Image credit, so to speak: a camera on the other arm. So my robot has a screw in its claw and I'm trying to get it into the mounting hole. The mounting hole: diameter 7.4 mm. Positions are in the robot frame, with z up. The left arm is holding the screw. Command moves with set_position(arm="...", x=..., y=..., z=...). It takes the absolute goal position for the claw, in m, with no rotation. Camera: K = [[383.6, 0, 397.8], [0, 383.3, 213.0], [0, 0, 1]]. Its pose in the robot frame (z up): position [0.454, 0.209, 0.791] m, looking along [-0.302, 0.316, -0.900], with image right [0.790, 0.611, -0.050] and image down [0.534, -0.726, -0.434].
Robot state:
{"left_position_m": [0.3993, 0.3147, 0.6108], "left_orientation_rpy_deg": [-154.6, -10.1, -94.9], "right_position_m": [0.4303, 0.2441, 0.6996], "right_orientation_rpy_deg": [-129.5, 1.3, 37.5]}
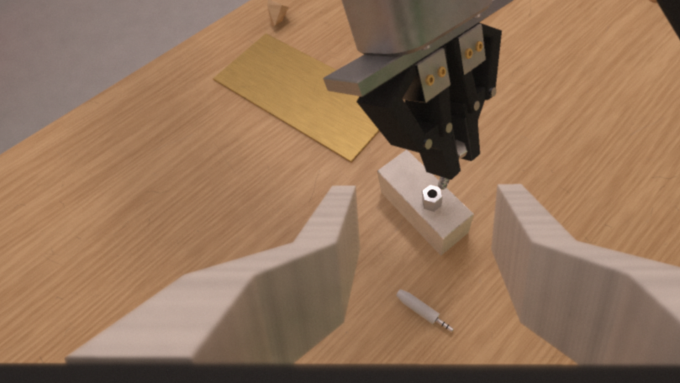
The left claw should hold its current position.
set_position(arm="left", x=0.3993, y=0.3147, z=0.6108)
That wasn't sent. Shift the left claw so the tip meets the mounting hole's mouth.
set_position(arm="left", x=0.3888, y=0.3206, z=0.5807)
